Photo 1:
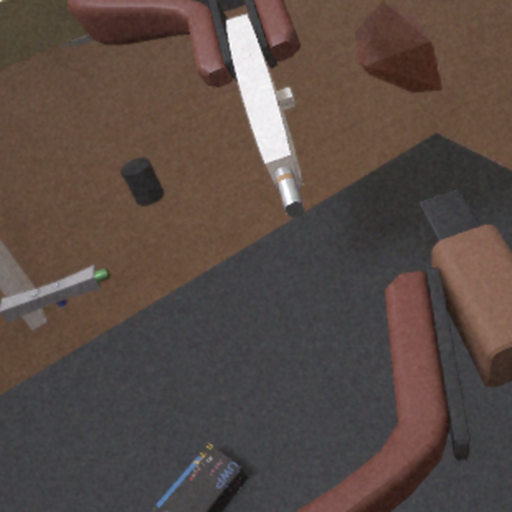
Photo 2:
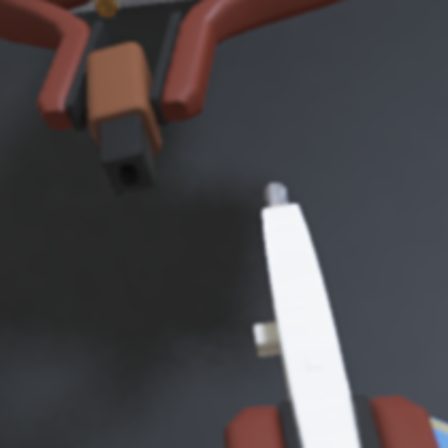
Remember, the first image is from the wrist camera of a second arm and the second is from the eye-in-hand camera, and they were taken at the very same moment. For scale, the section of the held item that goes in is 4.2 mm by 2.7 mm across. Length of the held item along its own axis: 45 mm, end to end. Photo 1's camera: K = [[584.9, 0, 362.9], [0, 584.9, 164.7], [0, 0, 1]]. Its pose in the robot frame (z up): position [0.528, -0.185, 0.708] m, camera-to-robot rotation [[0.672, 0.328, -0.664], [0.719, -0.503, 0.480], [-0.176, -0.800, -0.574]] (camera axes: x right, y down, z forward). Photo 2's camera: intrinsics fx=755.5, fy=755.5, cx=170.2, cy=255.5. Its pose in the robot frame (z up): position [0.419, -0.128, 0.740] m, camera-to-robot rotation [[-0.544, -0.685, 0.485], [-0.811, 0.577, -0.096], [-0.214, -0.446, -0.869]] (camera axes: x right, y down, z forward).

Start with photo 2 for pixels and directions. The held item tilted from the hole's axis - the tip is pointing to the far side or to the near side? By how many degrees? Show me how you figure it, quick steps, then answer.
If it were straight, the held item would be seen about 47° from end-on
It's seen about 42° from end-on
Its rear end leans 47 - 42 = 5° to the near side, so its tip points to the far side
Answer: Far side, 5°
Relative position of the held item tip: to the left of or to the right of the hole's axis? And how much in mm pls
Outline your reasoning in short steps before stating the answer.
Tip at [274, 194], hole at [128, 175]
Gap along the axis ≈ 9.4 mm
Pushed straight in, it lands at [262, 146]
Its miss has a component of 136.6 px right
Scale that way ≈ 7.14 px/mm
Offset = 136.6 / 7.14 = 19.1 mm
Answer: Right, 19.1 mm
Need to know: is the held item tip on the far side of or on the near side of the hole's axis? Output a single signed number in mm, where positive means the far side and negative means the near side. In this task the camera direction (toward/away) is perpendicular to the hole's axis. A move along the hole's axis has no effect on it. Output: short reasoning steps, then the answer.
Photo 2: tip at [274, 194], hole at [128, 175]
Photo 1: tip at [295, 209], hole at [438, 211]
Let g be the gap along the axis, d the offset away from photo 2's camera, and s the offset to the right in photo 2
s ≈ 19.1 mm
In photo 2 it looks 3.9 mm out along the axis: 0.69 g + 0.72 d - 0.09 s = 3.9
In photo 1 it looks 10.5 mm out along the axis: 0.82 g - 0.56 d + 0.11 s = 10.5
Solving: g = 9.4 mm, d = -1.2 mm
Answer: -1.2
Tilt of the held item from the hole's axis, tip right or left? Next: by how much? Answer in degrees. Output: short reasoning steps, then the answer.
Tip at [274, 194]
30 mm back along its center line: [314, 385]
If it were straight, that would be at [325, 396]
The difference has a component of 11.0 px left
At about 9.66 px/mm, that's 11.0 / 9.66 = 1.1 mm
Its rear end leans asin(1.1 / 30) = 2° that way, so its tip points right
Answer: Right, 2°
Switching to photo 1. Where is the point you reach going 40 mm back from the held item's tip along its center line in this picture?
[247, 48]
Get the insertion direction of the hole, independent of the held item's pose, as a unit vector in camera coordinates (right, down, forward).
[0.32, 0.66, -0.67]
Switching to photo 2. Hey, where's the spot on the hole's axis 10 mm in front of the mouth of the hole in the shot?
[132, 227]
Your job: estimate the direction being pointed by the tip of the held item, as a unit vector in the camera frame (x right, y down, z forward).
[-0.04, -0.71, 0.70]
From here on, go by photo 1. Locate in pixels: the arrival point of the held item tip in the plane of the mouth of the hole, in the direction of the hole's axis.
[311, 258]
